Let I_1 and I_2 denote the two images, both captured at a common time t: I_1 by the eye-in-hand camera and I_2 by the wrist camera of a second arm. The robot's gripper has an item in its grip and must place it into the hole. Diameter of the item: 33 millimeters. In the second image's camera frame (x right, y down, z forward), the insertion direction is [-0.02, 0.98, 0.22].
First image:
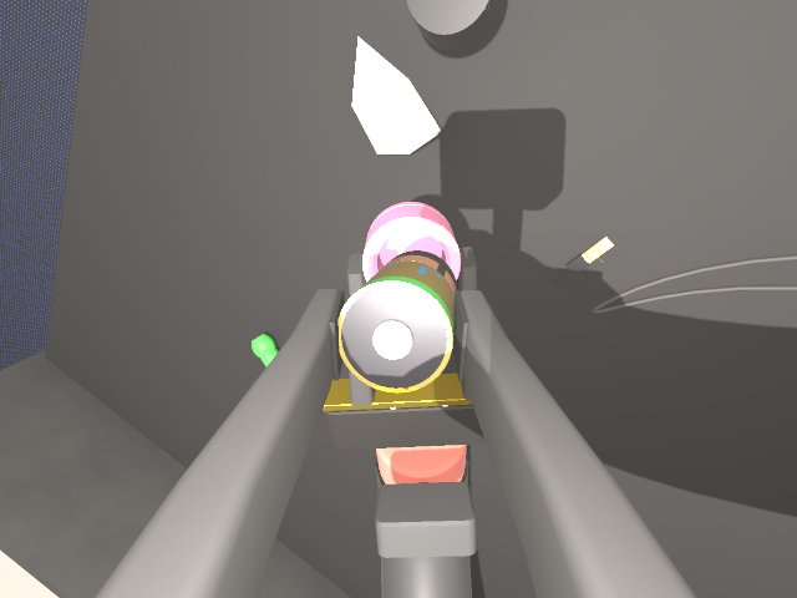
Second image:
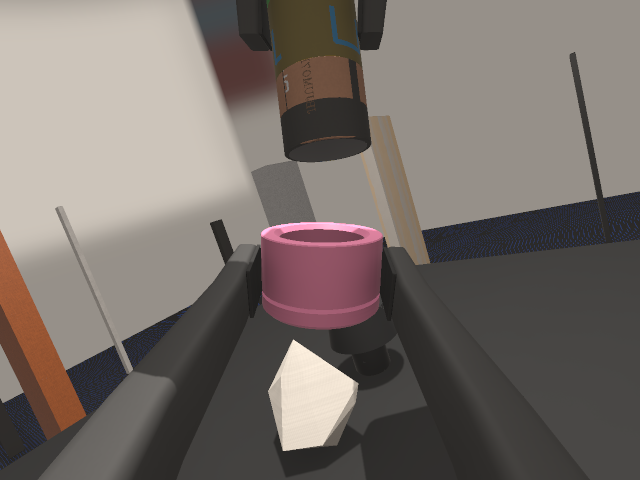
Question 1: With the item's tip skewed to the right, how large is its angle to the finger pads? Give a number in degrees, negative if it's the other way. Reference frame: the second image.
9
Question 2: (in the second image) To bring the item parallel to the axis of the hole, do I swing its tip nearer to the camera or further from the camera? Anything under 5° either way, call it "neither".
further
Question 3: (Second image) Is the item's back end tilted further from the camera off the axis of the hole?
yes
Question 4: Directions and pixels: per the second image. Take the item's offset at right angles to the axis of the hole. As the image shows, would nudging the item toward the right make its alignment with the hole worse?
Yes
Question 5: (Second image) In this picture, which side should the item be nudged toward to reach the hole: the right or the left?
It should be nudged toward the left.
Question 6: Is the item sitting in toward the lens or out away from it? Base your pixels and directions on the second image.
out
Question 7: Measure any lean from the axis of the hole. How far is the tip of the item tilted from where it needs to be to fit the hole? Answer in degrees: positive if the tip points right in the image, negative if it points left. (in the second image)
+8°
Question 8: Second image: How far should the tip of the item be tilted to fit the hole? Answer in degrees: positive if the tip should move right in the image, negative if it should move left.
-8°
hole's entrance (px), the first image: (411, 265)
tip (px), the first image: (417, 289)
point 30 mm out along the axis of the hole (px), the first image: (413, 292)
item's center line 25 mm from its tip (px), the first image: (409, 305)
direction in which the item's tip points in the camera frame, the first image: [0.15, -0.25, 0.96]
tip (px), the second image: (327, 151)
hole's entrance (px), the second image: (321, 232)
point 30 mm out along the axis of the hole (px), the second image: (323, 153)
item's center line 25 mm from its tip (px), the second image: (320, 86)
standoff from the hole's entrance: 30.9 mm
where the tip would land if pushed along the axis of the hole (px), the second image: (326, 231)
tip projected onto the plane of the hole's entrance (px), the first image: (415, 262)
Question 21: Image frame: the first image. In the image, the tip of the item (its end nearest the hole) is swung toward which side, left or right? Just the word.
right
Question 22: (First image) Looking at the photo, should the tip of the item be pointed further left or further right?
It should be pointed further left.
